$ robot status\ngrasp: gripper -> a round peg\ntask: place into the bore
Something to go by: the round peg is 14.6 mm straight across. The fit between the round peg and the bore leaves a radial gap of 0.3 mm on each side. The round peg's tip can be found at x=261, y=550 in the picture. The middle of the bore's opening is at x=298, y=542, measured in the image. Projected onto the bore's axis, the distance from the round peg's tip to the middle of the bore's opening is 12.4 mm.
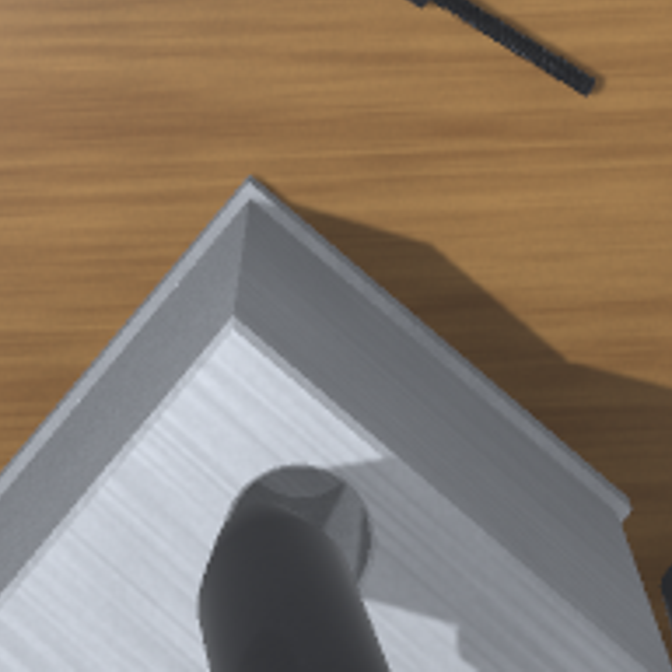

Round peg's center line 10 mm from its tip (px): x=278, y=605
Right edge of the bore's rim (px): x=370, y=546
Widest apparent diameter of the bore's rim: 147 px
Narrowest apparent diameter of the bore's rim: 143 px
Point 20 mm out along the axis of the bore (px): x=295, y=646
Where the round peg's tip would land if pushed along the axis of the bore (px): x=265, y=492
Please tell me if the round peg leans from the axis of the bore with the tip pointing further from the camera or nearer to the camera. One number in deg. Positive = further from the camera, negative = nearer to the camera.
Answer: -1
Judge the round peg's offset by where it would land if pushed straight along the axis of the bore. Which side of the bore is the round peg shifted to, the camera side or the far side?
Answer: The camera side, 5.0 mm.
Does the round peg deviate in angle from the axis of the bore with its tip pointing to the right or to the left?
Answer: Left
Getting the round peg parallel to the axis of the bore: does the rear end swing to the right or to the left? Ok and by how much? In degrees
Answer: 11 degrees left
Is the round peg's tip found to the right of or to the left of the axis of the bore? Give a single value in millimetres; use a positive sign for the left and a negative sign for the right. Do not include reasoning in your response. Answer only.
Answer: 3.7
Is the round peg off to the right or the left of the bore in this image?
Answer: The left
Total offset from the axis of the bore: 6.2 mm
